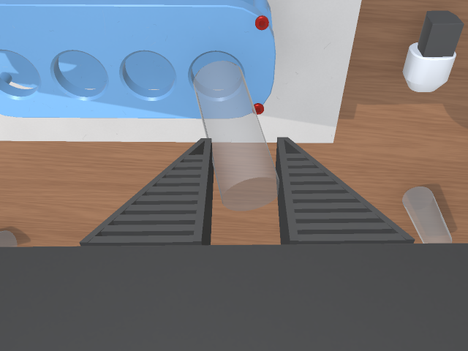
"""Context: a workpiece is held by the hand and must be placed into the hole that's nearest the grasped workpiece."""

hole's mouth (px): (216, 77)
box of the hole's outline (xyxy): [190, 53, 242, 99]
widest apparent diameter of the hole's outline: 52 px
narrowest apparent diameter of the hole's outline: 46 px
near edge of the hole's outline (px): (218, 53)
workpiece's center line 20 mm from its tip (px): (230, 120)
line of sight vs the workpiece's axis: 45°
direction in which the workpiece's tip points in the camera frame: [-0.22, -0.81, 0.54]
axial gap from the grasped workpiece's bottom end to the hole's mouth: 0.006 m
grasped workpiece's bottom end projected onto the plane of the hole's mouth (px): (218, 70)
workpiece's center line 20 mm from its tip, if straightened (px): (215, 111)
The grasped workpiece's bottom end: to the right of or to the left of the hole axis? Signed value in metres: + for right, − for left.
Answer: 0.001
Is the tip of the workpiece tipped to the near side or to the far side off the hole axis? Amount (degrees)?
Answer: 12° to the near side
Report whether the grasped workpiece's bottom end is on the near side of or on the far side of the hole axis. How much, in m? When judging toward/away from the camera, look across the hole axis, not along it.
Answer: 0.003 m to the near side
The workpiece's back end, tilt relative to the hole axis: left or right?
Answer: right
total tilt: 19°
